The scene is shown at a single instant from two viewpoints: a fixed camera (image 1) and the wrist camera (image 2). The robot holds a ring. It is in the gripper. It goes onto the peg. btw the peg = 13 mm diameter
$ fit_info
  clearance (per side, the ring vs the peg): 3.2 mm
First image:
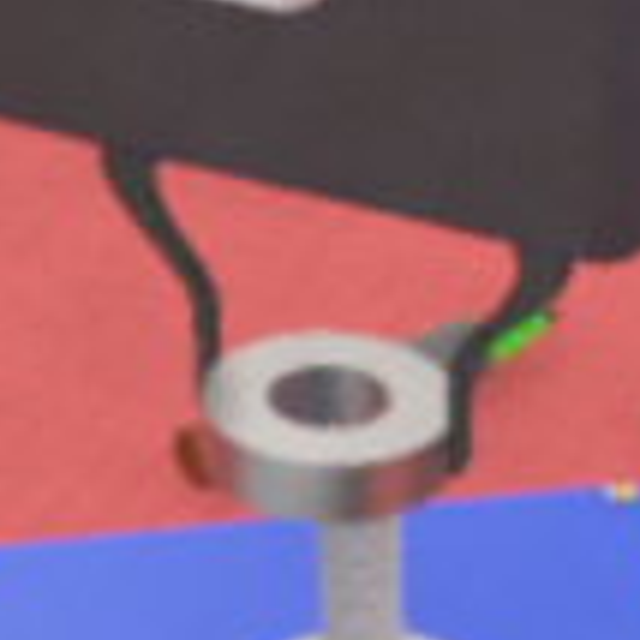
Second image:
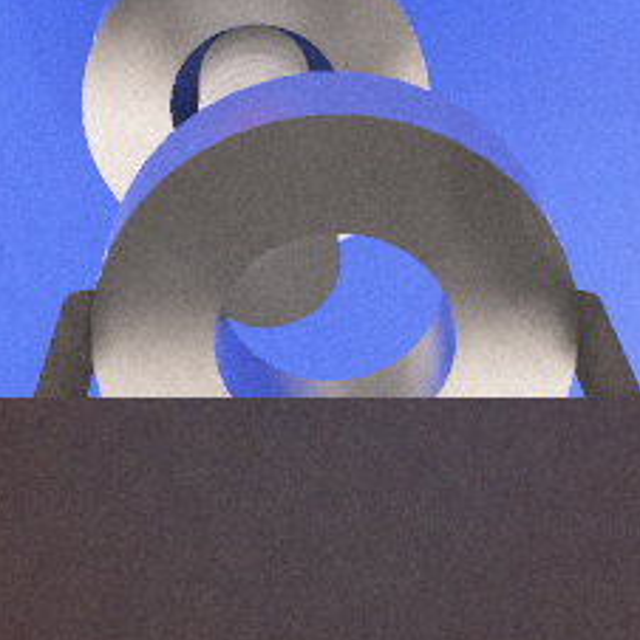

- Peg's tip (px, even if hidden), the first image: (357, 475)
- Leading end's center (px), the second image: (331, 283)
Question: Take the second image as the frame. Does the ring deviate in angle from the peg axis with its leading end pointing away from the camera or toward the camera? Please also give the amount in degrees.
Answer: Away, 0.9 deg
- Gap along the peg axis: 1.0 mm
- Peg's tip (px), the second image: (267, 262)
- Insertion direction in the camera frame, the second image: [-0.04, -0.38, 0.92]
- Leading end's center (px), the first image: (328, 458)
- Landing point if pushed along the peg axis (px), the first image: (328, 463)
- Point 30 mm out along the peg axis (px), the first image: (352, 301)
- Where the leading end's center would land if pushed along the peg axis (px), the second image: (330, 278)
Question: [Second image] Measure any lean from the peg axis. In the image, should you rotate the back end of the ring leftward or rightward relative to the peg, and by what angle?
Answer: Rightward, 2.4°
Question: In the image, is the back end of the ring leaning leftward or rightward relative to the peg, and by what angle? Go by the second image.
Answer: Leftward, 2.4°
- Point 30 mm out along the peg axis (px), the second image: (279, 456)
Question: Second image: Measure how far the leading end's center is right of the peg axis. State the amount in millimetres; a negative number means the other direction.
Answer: 5.3
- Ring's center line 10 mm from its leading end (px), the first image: (329, 401)
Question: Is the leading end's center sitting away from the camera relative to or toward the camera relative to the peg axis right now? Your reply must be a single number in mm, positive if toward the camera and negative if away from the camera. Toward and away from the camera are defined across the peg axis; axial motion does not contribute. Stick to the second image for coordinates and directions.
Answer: -2.2
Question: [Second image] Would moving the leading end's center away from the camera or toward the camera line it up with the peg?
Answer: Toward
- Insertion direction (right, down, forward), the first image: [-0.04, 0.78, 0.62]
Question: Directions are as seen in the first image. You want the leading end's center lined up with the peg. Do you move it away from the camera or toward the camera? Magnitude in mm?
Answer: Toward, 3.8 mm
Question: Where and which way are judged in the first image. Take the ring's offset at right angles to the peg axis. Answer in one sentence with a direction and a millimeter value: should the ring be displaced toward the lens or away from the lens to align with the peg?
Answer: It should be displaced 3.8 mm toward the lens.
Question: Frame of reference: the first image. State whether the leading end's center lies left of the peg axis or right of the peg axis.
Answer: Left
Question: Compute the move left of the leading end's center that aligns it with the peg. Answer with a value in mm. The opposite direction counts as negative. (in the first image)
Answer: -4.3
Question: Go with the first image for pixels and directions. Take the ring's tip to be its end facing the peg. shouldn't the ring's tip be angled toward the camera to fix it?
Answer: yes
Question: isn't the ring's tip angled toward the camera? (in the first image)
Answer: no
